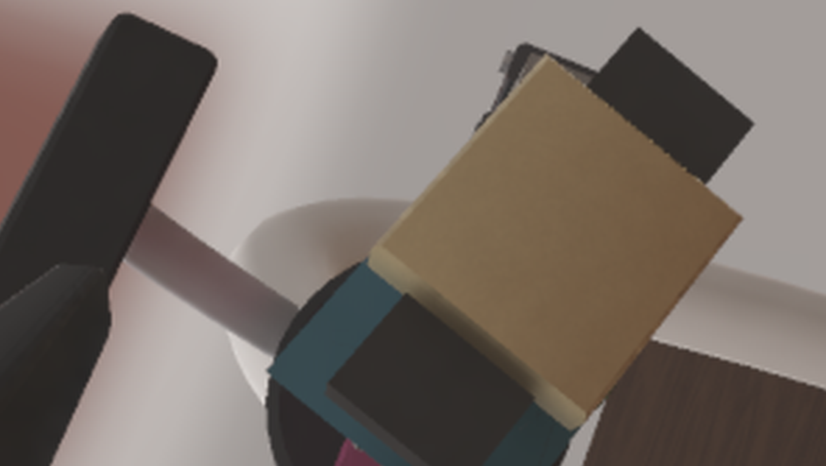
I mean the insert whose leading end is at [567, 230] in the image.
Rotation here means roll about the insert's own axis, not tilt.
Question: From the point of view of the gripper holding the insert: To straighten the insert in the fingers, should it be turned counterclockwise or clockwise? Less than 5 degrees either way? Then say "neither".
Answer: Clockwise

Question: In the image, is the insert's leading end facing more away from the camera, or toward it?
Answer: Toward

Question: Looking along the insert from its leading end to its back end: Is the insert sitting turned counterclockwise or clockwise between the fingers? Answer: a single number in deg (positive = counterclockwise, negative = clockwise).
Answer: -18.7

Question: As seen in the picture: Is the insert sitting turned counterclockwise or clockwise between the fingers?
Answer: Clockwise
